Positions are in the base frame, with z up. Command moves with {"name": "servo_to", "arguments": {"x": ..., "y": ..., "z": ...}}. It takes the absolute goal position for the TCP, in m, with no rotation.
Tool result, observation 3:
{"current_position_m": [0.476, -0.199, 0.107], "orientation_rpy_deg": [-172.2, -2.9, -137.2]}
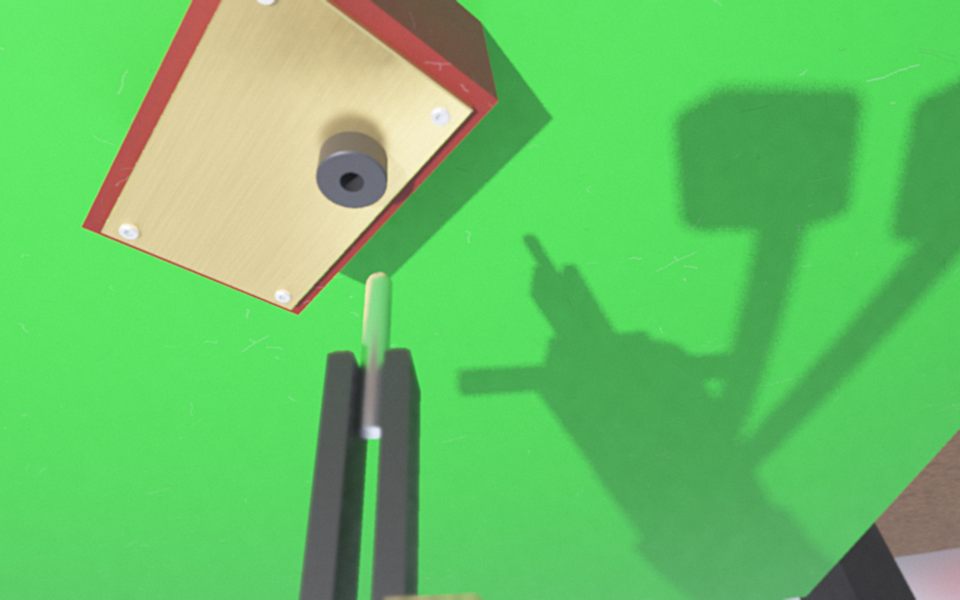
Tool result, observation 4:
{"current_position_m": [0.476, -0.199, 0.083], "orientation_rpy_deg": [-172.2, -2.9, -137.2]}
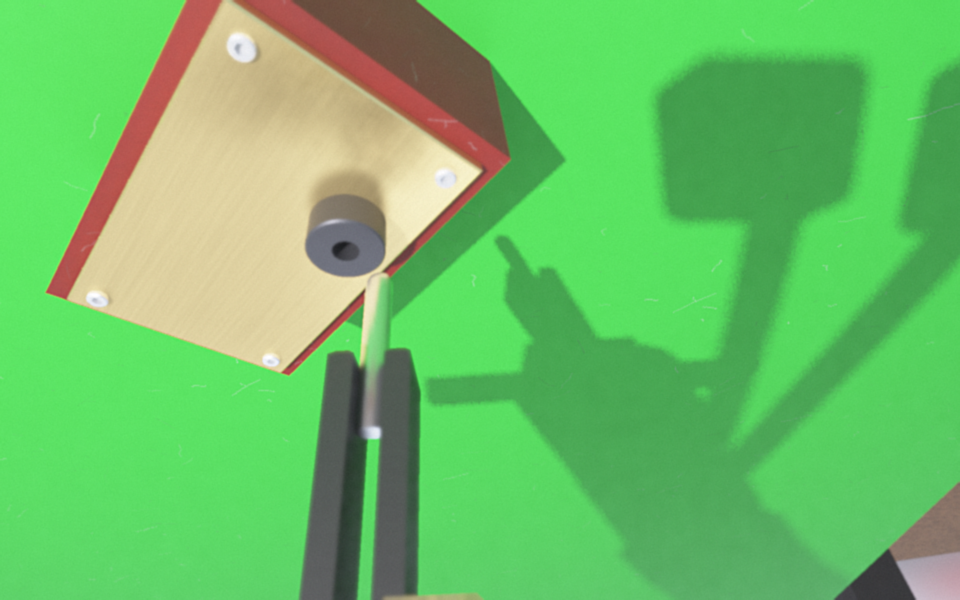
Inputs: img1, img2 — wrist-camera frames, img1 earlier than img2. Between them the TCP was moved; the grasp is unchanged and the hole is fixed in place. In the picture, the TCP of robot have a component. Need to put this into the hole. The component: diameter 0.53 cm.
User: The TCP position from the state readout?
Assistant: [0.476, -0.199, 0.083]
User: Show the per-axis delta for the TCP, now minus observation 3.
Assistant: [0.000, 0.000, -0.024]
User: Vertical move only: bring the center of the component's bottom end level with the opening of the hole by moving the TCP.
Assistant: {"name": "servo_to", "arguments": {"x": 0.476, "y": -0.199, "z": 0.076}}
